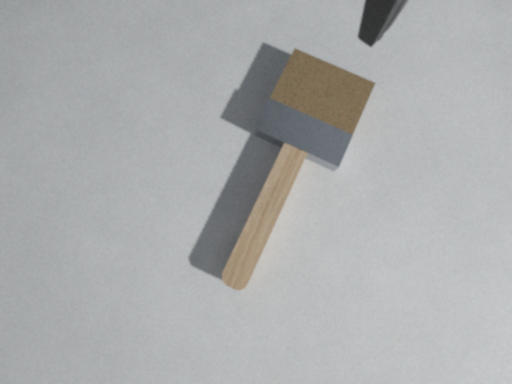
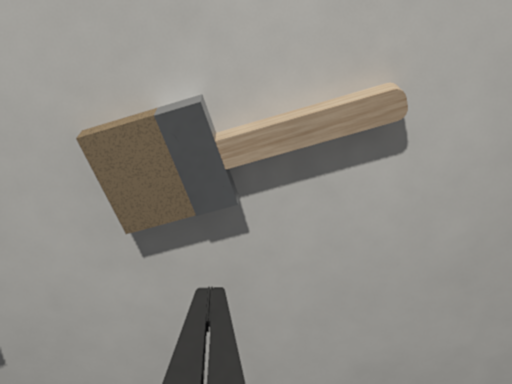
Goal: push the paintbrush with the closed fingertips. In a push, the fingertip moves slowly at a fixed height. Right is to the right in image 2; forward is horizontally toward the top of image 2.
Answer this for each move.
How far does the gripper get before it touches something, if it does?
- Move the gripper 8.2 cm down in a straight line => All the way
